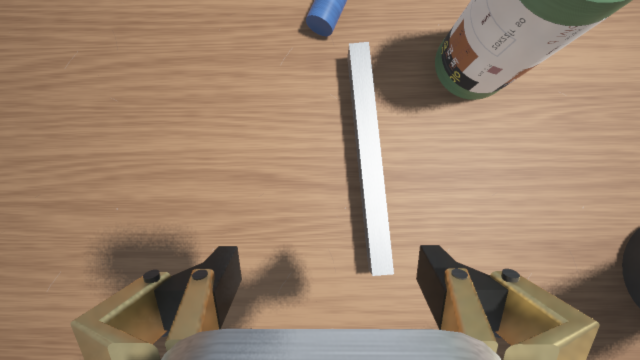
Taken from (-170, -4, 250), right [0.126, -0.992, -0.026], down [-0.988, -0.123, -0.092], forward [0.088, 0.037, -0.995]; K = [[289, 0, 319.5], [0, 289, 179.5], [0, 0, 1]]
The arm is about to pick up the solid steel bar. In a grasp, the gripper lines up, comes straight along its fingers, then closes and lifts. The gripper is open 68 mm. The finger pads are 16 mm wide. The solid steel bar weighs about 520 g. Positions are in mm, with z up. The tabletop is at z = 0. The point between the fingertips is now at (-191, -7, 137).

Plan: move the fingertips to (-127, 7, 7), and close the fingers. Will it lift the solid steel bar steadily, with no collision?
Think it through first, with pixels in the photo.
Open fingertips: (281, 154) and (361, 153)
Their height above the table: 7 mm
Way in: a finger hits the solid steel bar at (372, 169).
Answer: No.
